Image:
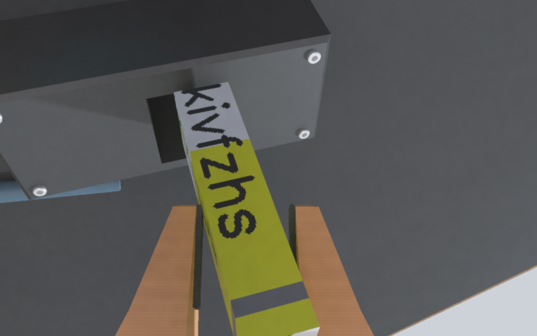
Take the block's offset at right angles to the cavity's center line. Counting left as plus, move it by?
5.3 mm

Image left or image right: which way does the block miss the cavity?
Image right

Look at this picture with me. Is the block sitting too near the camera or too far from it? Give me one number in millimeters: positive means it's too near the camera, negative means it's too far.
+9.8 mm
